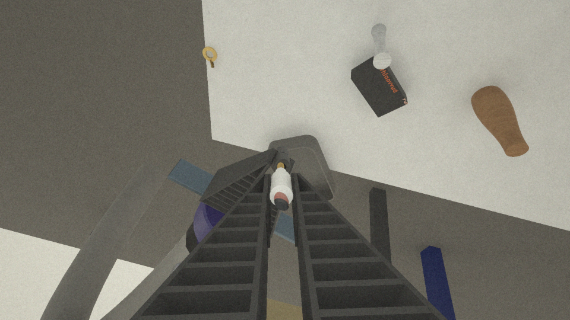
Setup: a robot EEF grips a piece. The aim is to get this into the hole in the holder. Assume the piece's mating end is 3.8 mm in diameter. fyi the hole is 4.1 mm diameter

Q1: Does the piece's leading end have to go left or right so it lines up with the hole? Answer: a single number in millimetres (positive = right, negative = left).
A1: 1
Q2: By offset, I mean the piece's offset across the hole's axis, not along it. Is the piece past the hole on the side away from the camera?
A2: No
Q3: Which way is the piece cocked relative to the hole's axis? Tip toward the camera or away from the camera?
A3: away
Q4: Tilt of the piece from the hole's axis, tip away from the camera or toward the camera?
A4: away
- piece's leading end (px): (280, 165)
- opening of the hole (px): (282, 166)
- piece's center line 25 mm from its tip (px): (280, 179)
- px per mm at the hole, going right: 1.7
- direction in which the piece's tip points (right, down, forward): [-0.02, -0.26, 0.97]
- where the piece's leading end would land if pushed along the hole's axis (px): (280, 165)
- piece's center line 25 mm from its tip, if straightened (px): (281, 180)
